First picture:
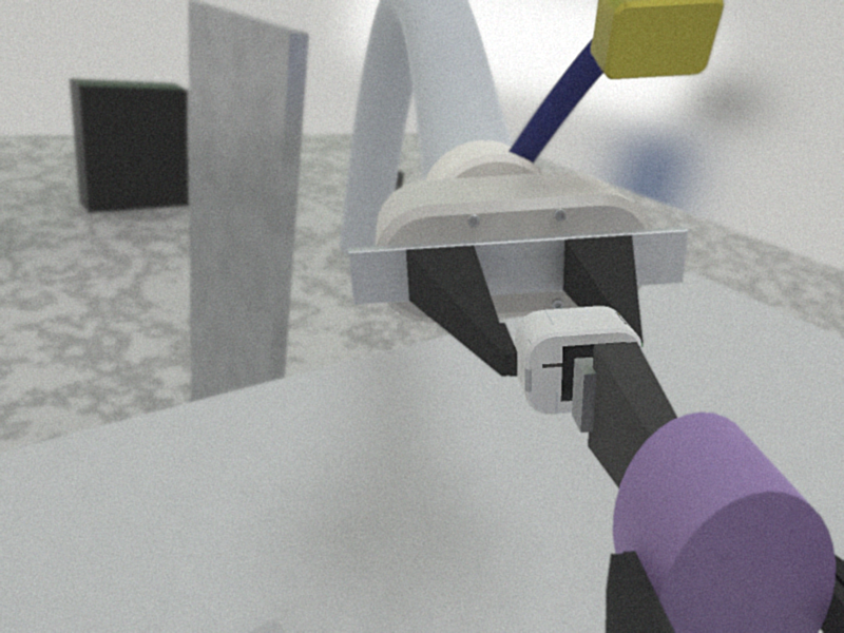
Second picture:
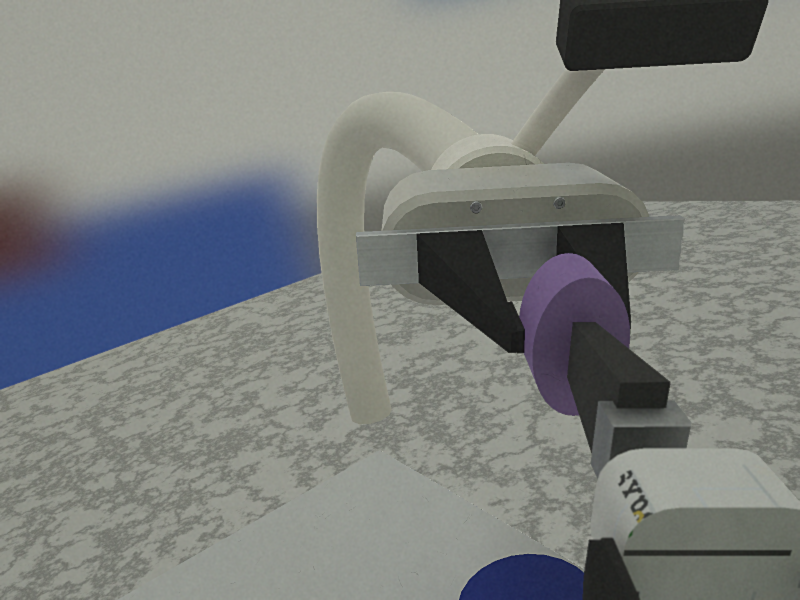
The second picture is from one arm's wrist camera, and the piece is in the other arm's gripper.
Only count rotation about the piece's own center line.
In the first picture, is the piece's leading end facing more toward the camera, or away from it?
away
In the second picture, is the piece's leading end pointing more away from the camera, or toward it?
toward
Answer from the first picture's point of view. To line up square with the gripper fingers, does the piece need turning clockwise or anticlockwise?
clockwise
